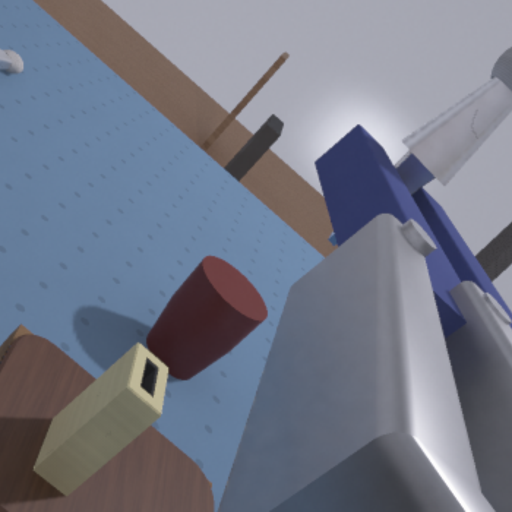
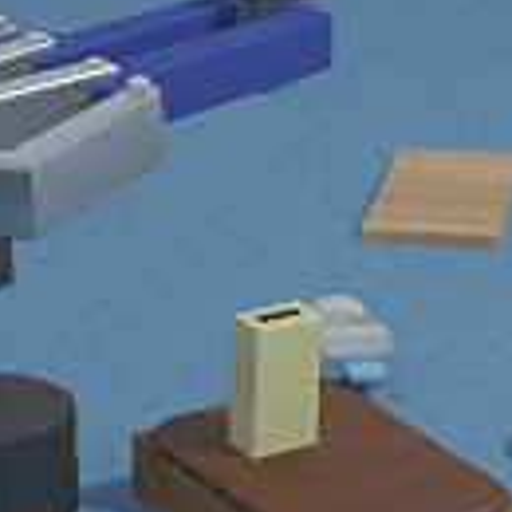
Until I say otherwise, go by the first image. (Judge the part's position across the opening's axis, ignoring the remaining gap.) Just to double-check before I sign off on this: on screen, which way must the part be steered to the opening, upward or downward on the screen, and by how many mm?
Upward, 3.8 mm
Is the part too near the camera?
Yes
